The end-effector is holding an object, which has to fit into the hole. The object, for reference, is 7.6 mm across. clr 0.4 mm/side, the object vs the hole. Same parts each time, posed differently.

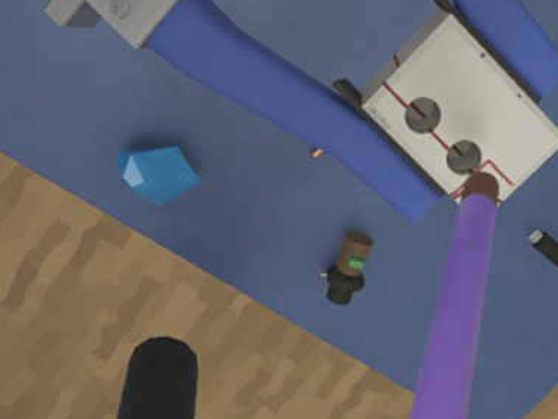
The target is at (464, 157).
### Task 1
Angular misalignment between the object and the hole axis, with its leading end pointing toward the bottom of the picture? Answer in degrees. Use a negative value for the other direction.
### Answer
-11
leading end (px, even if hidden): (481, 186)

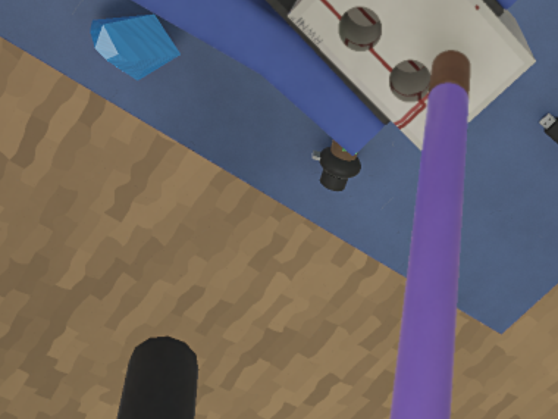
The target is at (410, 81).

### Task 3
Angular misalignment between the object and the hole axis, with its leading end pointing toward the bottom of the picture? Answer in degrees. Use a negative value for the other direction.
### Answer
-16
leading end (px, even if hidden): (451, 65)

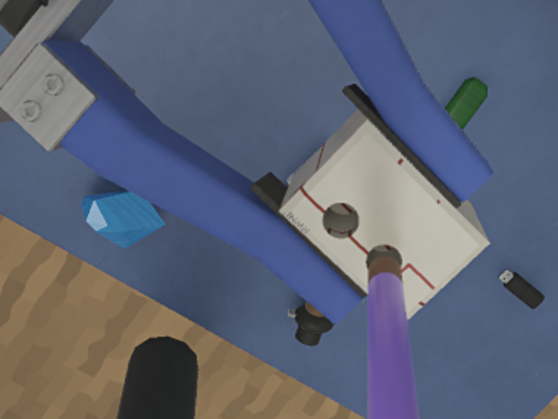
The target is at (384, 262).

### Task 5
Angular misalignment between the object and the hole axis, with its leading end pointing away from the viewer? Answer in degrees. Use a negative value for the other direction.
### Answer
0
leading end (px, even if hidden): (384, 271)

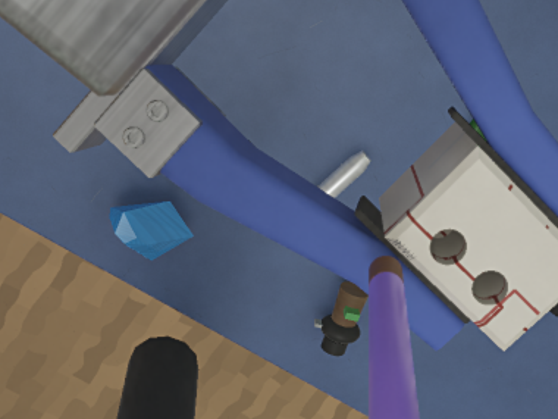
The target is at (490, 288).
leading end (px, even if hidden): (385, 270)

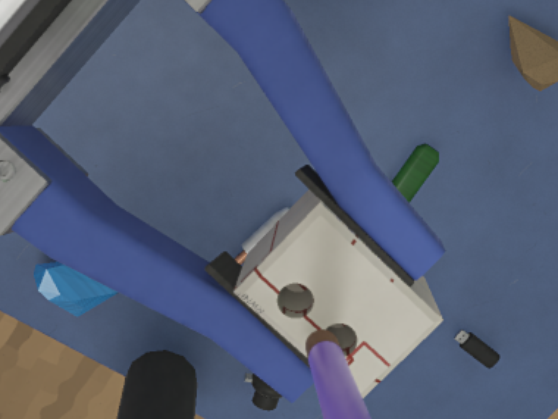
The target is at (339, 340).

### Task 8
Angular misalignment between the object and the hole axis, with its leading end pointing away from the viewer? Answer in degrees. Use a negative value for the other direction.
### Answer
+6
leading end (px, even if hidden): (321, 344)

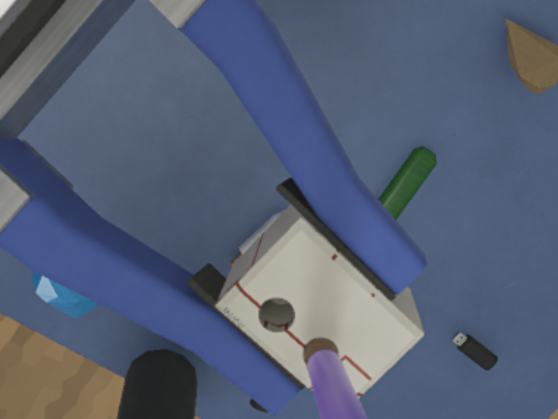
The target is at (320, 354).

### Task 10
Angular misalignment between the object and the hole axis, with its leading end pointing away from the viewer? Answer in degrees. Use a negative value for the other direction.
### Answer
+7
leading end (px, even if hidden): (320, 353)

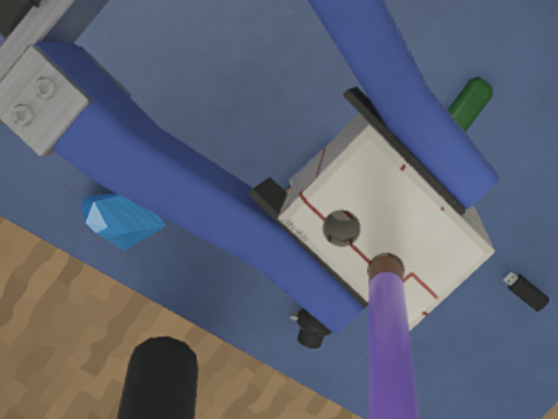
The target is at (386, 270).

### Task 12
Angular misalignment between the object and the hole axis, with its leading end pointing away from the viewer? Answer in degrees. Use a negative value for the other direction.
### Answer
0
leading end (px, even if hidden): (385, 270)
